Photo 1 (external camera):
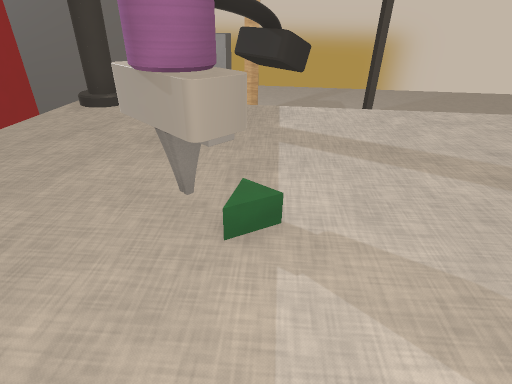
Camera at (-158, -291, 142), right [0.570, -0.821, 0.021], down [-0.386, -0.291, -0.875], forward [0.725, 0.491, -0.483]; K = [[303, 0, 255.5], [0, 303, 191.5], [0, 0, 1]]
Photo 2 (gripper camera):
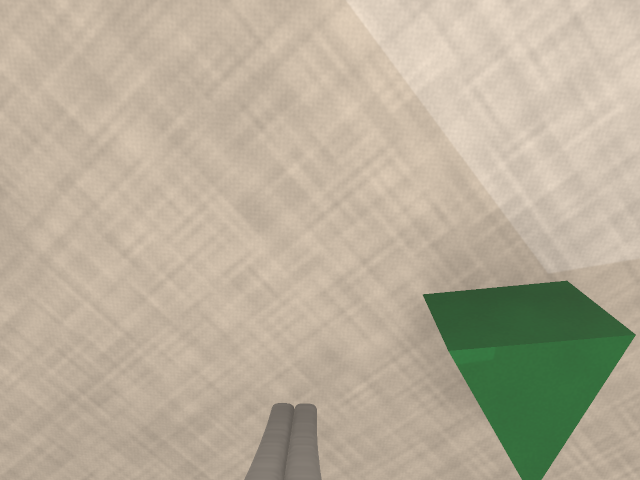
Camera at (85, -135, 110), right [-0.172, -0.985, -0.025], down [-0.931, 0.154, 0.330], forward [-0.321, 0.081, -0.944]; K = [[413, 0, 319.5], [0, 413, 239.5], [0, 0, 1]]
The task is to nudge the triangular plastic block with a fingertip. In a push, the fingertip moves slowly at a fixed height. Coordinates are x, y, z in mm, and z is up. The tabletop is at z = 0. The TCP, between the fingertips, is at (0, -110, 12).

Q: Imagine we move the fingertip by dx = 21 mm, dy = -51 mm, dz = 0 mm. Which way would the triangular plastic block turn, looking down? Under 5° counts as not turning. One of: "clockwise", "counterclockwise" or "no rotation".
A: clockwise

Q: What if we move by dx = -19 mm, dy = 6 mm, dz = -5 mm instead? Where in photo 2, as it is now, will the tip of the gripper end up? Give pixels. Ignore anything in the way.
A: (289, 448)

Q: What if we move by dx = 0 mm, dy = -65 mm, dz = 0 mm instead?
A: (522, 383)

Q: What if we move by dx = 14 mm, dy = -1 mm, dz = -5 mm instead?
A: (291, 361)
